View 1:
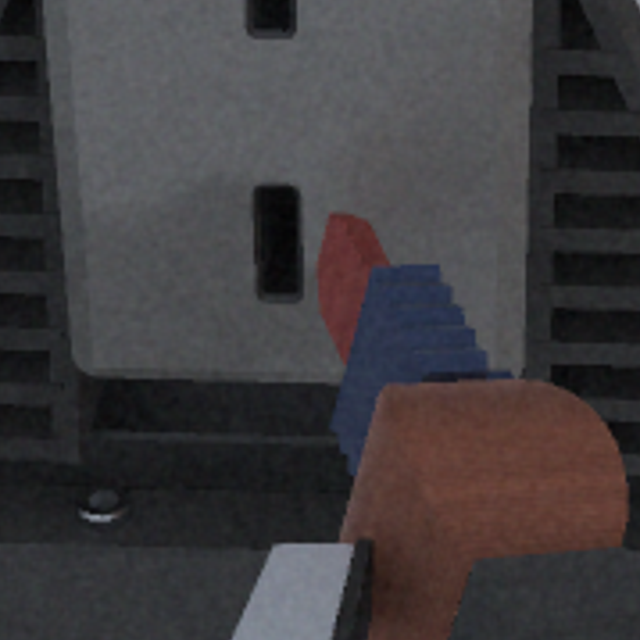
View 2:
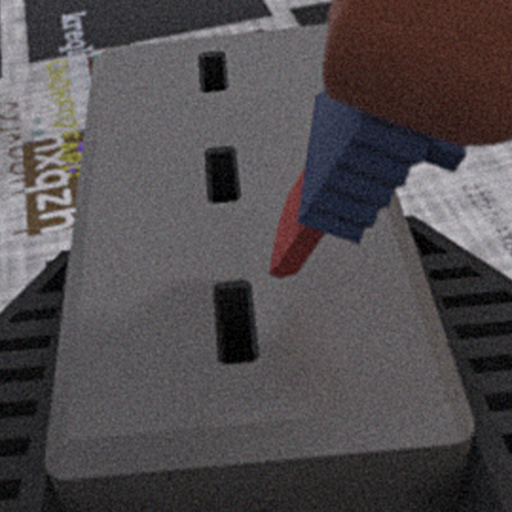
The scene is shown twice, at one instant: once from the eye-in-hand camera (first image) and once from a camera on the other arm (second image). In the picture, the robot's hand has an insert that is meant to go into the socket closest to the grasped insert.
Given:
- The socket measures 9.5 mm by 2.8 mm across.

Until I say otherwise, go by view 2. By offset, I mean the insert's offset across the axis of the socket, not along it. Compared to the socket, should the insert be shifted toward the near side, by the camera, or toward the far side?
Toward the near side, 3.3 mm.

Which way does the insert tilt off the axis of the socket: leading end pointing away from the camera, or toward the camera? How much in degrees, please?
away, 11 degrees

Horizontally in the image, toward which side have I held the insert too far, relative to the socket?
The right.

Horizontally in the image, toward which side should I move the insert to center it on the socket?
The left.

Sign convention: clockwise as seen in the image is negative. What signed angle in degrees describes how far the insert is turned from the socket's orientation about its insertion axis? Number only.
-12

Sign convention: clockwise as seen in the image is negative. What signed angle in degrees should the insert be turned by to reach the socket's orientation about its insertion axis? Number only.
12

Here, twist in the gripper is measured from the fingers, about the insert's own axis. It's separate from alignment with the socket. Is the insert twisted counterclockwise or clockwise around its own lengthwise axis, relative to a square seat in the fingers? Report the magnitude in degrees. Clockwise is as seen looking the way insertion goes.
clockwise, 14 degrees

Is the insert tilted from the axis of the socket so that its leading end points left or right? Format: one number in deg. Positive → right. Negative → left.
-22
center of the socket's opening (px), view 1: (278, 244)
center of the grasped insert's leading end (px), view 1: (329, 239)
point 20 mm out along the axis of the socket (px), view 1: (244, 374)
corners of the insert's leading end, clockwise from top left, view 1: (329, 212), (344, 211), (330, 265), (316, 266)
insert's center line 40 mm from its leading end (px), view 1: (516, 617)
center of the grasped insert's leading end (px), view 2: (277, 255)
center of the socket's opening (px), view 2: (235, 320)
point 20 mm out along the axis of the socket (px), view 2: (216, 151)
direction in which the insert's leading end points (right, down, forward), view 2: [-0.29, 0.58, 0.76]
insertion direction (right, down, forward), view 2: [0.10, 0.74, 0.67]
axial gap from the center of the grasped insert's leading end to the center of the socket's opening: 4.9 mm
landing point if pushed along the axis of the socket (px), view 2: (279, 291)
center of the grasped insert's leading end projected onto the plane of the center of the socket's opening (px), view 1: (336, 210)
